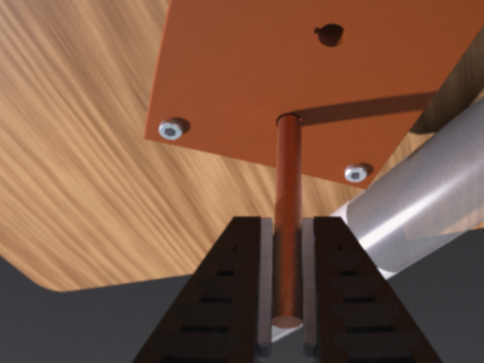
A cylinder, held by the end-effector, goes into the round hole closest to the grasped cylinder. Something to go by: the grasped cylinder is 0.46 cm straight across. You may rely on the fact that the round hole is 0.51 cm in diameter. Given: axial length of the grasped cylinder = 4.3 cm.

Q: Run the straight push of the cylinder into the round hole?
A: Not yet. Shift the cylinder 0.7 mm away from the viewer. Then push it straight in.
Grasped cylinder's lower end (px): (289, 123)
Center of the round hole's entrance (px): (289, 122)
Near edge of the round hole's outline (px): (289, 113)
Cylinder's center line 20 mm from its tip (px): (288, 201)
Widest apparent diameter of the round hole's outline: 25 px
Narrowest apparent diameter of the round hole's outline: 18 px
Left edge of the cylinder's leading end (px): (278, 123)
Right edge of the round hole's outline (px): (302, 122)
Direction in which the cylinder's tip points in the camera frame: [0.01, -0.81, 0.58]
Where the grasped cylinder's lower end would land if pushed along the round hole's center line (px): (289, 120)
